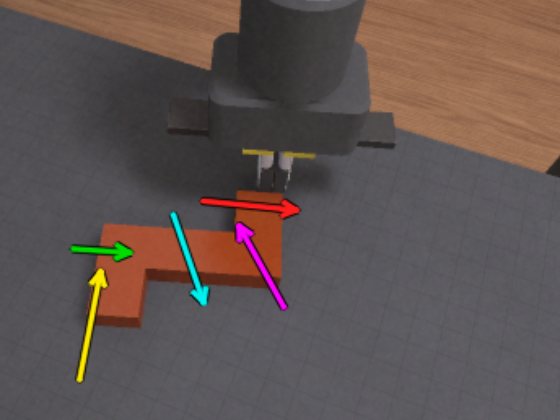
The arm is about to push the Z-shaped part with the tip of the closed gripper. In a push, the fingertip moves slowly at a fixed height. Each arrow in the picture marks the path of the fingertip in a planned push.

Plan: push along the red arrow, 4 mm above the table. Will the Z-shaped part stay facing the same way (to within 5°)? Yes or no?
No

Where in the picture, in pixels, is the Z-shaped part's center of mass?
[191, 256]

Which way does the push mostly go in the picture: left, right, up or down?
right

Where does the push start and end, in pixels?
From [202, 200] to [296, 210]
